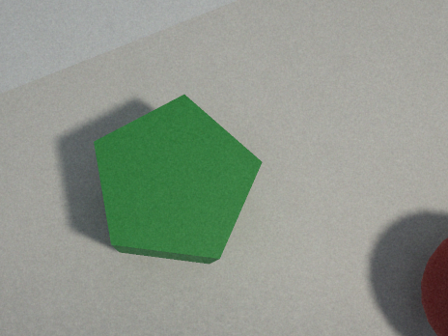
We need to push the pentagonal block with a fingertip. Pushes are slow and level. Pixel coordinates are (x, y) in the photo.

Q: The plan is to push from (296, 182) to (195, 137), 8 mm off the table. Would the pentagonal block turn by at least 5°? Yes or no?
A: Yes
